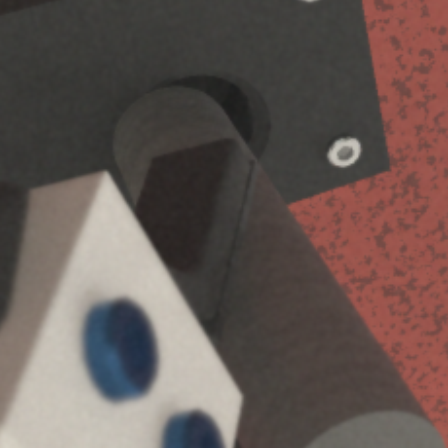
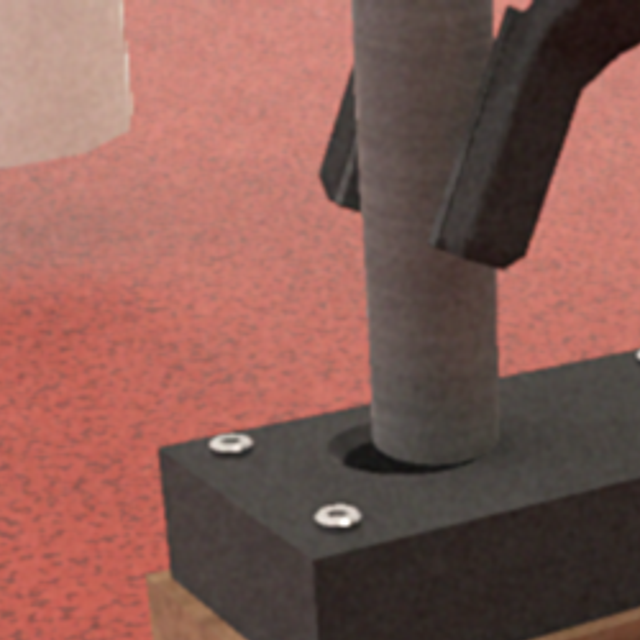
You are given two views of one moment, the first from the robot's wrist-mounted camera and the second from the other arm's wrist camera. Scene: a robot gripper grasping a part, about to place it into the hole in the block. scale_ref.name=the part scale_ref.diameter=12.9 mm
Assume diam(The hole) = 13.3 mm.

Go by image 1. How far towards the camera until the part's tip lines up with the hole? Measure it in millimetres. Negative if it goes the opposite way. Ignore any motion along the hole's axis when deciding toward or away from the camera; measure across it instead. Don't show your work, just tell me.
-1.0
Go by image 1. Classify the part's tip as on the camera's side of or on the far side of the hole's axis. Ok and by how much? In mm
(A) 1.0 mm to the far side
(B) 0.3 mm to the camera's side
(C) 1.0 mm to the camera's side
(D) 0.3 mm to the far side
C
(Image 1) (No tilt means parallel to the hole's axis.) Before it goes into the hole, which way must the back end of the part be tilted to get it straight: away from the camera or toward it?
The back end must be tilted 5° away from the camera.
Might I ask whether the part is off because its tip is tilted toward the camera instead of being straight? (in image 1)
No
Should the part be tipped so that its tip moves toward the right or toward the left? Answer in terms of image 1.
Its tip should move toward the right.
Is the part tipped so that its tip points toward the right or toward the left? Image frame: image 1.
Its tip points toward the left.
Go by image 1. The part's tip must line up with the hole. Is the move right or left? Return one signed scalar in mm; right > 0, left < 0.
2.9
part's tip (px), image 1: [173, 140]
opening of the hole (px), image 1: [199, 134]
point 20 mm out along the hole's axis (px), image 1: [244, 237]
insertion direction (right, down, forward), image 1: [-0.39, -0.54, 0.75]
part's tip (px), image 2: [436, 435]
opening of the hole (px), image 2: [407, 445]
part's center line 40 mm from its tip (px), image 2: [424, 43]
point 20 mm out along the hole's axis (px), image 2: [399, 253]
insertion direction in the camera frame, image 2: [-0.03, 0.90, 0.44]
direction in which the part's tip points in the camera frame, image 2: [-0.05, 0.85, 0.53]
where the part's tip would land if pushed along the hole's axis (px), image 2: [436, 442]
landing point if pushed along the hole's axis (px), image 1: [171, 137]
